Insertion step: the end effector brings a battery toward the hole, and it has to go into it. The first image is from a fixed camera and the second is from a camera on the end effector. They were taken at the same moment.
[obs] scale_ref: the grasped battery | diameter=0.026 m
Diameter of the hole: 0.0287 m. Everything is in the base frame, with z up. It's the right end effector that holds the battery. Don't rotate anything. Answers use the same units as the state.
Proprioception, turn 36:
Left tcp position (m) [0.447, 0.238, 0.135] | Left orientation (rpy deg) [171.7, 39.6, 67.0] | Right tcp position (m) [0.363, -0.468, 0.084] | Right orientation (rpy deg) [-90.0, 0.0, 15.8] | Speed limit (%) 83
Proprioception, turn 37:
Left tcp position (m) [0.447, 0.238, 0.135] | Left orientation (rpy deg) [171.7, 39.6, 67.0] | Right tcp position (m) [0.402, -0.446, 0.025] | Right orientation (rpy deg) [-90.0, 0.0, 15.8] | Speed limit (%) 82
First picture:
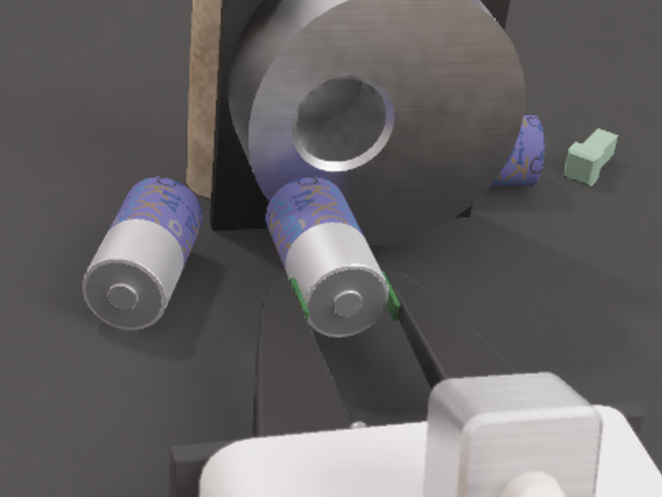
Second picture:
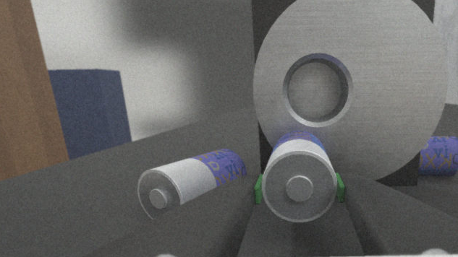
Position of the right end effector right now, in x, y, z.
[0.402, -0.446, 0.025]
